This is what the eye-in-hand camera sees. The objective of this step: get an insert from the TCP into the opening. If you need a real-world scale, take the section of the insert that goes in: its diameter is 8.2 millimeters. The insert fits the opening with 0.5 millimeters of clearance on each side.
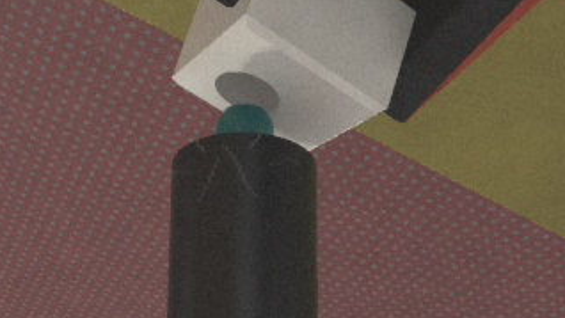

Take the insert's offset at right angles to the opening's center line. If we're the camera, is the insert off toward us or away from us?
away from us
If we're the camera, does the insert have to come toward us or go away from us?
toward us
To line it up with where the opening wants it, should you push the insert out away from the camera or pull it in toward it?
Pull in
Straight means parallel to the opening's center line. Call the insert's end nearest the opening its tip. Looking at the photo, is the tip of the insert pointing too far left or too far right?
It's pointing too far left.
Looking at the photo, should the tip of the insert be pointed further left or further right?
It should be pointed further right.
